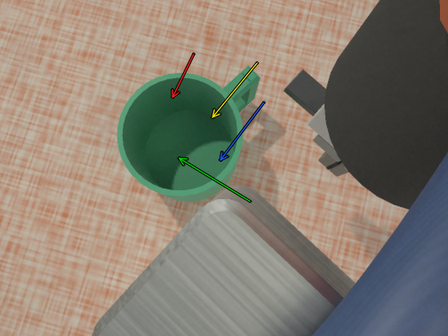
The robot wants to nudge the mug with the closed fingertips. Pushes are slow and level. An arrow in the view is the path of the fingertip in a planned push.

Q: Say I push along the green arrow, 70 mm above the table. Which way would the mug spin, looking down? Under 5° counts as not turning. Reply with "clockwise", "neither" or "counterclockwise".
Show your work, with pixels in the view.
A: The push goes from (250, 201) to (179, 158).
In the view, it goes mostly left.
The center of mass is at (192, 141). Projected to the push's height, it's at (188, 131).
The push's line passes below the center of mass.
Pushing left, below the center of mass, turns it clockwise.
Answer: clockwise
